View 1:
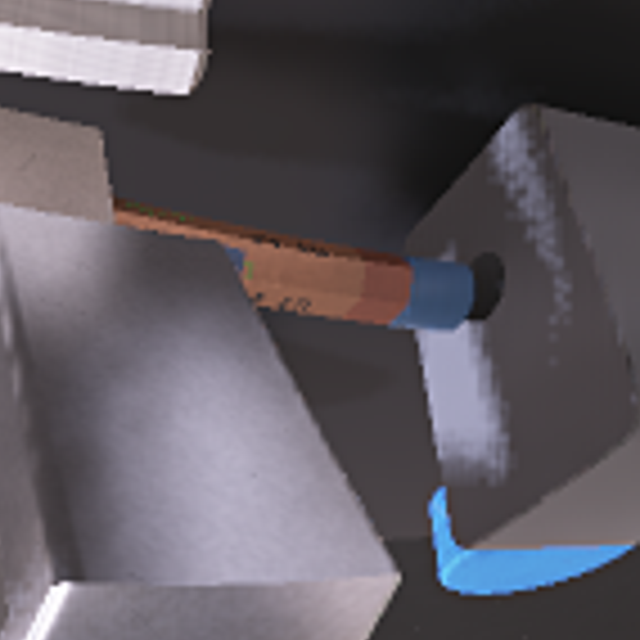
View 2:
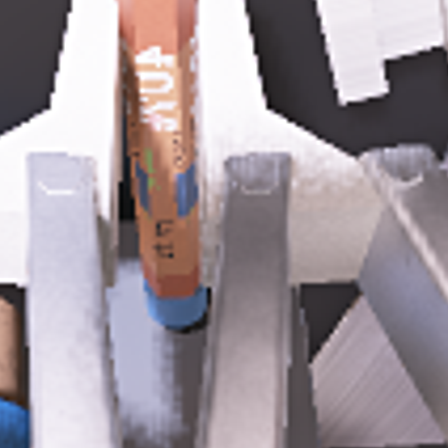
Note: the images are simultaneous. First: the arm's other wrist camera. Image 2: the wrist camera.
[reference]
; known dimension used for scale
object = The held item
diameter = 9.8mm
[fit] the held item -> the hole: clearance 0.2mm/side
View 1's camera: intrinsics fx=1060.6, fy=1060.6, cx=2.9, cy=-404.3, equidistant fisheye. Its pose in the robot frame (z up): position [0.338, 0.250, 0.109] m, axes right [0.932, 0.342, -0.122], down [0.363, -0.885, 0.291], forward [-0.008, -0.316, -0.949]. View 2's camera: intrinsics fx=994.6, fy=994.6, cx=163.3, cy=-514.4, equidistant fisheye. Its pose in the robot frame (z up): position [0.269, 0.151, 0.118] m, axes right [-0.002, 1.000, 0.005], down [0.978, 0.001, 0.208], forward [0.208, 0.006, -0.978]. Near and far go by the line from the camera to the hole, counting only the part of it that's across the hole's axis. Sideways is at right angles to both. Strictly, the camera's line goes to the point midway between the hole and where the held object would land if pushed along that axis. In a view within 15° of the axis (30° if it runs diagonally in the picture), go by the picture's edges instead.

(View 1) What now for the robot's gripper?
Move the held item 2.0 mm toward the top of the picture. Then push it straight in.
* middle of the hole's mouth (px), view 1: [481, 287]
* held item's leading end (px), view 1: [459, 298]
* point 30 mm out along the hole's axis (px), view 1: [291, 252]
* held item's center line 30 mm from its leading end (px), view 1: [260, 267]
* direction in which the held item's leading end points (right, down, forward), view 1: [0.95, 0.32, -0.02]
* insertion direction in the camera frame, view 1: [0.93, 0.36, -0.01]
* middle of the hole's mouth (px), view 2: [185, 309]
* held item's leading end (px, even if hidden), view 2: [176, 307]
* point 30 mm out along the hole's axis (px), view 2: [188, 214]
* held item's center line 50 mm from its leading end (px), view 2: [163, 127]
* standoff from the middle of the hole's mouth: 3.0 mm
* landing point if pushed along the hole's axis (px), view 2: [176, 315]
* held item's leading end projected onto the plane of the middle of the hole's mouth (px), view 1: [476, 301]
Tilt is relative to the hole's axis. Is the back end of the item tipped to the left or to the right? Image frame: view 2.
left
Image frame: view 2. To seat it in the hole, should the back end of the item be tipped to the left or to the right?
right
